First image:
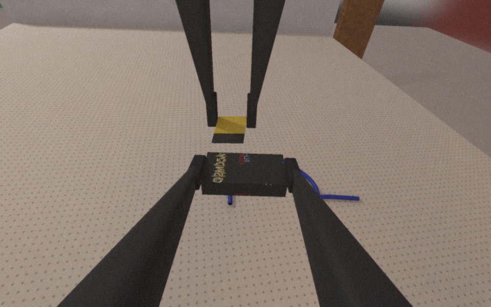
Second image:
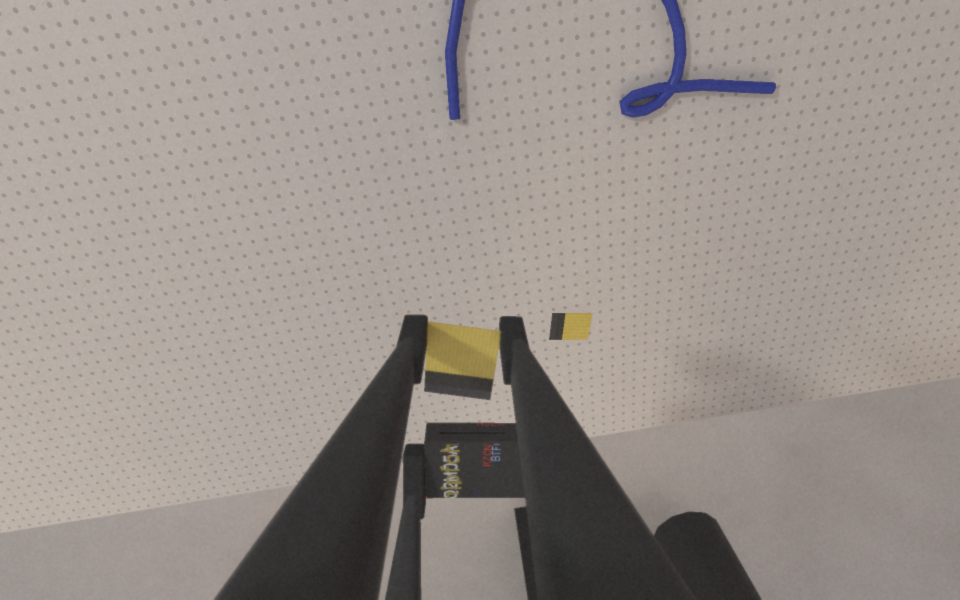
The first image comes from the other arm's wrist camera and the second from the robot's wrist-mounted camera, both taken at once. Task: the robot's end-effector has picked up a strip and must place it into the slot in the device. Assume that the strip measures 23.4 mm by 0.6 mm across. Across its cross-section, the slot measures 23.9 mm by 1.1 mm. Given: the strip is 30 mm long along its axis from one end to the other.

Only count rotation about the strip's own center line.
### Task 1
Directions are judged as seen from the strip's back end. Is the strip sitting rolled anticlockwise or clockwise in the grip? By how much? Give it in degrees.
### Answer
Clockwise, 6°
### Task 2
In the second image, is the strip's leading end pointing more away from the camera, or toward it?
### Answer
Away
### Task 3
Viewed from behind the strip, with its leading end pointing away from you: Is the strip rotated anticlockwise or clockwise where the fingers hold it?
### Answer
Clockwise
